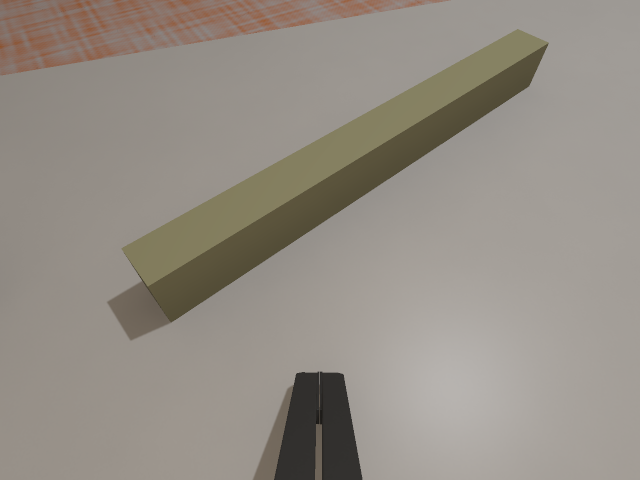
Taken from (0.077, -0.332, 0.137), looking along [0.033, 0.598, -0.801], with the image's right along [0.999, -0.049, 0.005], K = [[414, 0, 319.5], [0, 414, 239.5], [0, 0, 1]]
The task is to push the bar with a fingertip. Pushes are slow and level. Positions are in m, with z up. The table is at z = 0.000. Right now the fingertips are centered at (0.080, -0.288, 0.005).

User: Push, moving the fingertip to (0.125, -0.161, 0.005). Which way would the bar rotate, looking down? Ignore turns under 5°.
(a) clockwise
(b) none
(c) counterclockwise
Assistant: b

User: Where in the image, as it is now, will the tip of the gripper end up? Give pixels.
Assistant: (396, 124)

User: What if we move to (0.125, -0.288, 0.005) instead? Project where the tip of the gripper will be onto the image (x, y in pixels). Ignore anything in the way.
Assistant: (459, 371)
